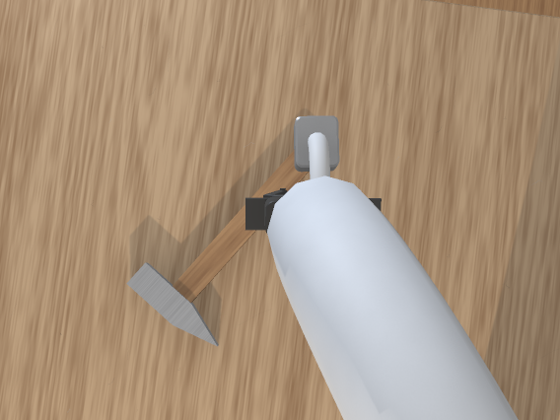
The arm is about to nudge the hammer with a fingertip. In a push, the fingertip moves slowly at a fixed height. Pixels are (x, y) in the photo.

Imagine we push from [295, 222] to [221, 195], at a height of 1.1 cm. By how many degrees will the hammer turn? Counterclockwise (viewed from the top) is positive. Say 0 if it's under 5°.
29

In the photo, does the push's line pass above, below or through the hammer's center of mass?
Above it

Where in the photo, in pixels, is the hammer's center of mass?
[178, 293]

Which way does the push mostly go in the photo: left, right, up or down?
left
